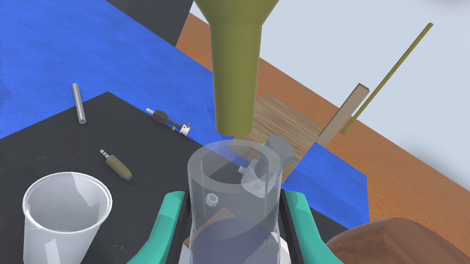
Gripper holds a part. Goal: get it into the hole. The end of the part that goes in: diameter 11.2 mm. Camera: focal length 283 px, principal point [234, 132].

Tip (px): [234, 129]
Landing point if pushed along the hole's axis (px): [234, 166]

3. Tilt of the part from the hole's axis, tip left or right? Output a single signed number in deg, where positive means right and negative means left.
-1
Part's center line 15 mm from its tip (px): [235, 66]

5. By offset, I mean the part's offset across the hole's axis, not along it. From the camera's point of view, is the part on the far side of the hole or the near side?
The near side

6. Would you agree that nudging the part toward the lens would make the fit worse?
Yes
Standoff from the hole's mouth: 10.8 mm
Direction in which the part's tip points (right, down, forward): [-0.01, 0.94, 0.35]
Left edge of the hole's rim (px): [200, 162]

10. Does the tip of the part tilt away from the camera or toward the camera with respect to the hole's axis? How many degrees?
7 degrees toward

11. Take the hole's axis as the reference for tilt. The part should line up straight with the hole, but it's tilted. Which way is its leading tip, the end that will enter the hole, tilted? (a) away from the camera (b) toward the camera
b
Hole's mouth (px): [234, 162]
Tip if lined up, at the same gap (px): [234, 126]
